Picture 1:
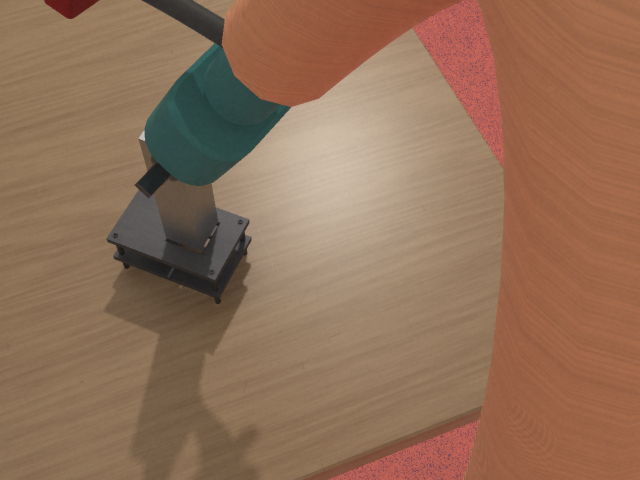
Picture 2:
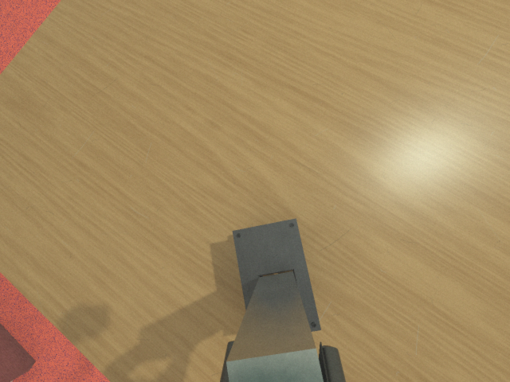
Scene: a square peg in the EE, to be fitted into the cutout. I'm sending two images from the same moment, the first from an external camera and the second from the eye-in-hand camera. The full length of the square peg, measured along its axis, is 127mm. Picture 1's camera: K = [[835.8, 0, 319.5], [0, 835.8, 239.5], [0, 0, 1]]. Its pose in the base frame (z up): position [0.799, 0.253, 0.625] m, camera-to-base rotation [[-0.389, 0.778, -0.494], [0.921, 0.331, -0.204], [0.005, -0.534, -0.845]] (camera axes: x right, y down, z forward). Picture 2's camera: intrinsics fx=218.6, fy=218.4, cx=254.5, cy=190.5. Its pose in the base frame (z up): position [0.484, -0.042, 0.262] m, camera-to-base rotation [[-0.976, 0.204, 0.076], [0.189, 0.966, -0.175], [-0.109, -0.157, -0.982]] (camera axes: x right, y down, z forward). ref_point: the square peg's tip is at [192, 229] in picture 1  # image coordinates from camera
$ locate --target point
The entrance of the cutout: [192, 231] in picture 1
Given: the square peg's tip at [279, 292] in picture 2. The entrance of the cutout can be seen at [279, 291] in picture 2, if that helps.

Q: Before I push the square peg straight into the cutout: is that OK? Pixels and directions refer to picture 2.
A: Yes. It's lined up and straight, so slide it straight in.
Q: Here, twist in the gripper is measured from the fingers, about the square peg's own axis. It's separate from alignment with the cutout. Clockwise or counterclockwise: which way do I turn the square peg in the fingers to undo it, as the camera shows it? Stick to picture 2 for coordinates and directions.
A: clockwise
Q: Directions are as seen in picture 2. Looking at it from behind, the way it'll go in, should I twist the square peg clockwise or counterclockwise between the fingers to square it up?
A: clockwise
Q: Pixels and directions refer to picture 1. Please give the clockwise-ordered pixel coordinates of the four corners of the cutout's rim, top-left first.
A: [184, 210], [219, 223], [201, 253], [166, 240]
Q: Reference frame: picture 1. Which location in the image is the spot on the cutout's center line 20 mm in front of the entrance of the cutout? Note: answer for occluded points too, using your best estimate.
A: [189, 218]
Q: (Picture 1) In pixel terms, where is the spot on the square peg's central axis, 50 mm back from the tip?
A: [184, 194]
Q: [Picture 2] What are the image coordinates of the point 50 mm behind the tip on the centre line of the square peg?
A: [279, 314]
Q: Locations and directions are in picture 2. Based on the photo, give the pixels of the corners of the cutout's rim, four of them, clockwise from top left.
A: [259, 276], [293, 270], [300, 307], [265, 312]
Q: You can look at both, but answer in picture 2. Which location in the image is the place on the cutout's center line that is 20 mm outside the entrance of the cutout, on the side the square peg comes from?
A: [279, 298]
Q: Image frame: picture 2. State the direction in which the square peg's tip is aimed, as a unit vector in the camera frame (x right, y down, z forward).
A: [0.11, 0.16, 0.98]
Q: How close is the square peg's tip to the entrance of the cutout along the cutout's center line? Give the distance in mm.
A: 3.1 mm
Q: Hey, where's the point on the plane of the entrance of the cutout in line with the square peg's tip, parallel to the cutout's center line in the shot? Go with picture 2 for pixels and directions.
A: [279, 291]
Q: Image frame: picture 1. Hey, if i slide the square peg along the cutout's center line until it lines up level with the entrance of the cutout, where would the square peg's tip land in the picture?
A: [192, 231]
